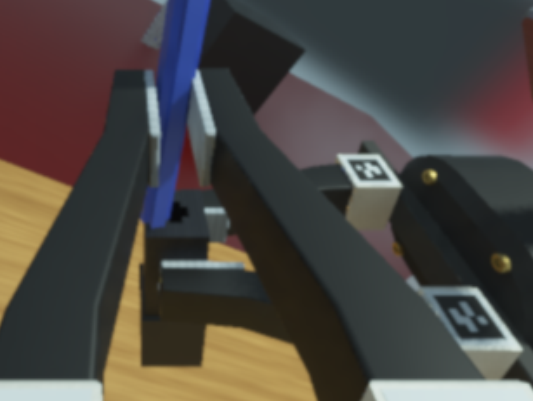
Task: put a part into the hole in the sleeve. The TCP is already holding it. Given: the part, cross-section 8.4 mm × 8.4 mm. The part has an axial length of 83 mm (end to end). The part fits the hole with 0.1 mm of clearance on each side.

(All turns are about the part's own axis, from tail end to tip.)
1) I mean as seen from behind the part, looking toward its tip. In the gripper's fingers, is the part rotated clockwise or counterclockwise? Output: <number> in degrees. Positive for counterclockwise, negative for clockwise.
15
